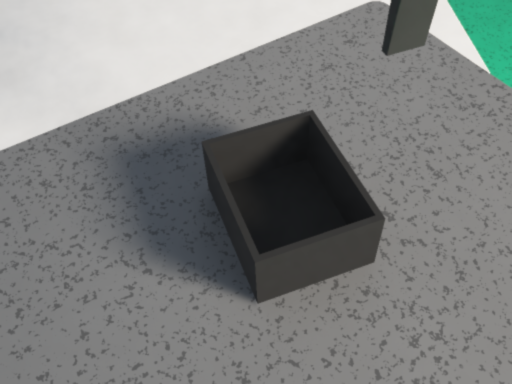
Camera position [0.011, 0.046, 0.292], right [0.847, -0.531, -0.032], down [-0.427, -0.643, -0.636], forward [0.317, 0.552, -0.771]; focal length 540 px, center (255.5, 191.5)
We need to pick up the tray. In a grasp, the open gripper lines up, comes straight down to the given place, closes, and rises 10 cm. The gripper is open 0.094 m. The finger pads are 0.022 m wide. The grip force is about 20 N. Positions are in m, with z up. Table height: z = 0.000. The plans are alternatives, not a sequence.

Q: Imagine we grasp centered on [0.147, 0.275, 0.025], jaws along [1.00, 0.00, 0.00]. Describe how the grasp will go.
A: It slips out as the fingers close.

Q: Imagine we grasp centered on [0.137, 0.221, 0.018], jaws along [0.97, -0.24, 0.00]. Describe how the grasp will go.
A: It's held firmly, and lifts cleanly.

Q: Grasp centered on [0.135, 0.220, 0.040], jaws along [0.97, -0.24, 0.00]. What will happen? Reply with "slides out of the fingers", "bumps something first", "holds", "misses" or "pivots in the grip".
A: holds
